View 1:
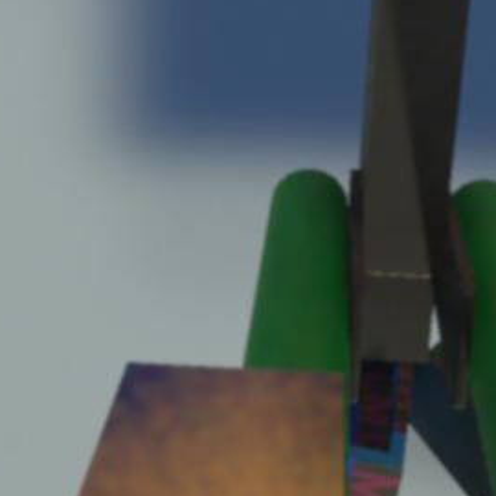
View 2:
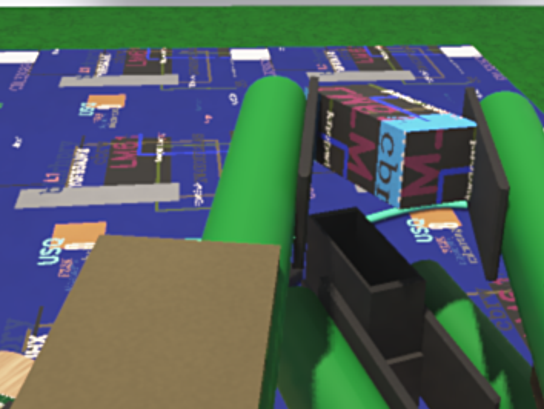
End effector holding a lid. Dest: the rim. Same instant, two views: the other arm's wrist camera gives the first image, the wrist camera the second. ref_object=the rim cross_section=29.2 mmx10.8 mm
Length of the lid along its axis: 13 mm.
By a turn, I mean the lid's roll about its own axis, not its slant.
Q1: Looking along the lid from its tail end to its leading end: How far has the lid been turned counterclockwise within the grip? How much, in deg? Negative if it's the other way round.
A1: +31
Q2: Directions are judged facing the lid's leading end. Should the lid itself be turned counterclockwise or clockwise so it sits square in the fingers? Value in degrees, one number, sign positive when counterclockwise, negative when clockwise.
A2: +31
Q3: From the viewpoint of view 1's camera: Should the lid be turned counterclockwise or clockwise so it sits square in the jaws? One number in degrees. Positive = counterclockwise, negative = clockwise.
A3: +31
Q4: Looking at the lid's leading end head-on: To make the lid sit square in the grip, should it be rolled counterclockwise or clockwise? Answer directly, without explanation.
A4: counterclockwise
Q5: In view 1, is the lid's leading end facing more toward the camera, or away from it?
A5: toward
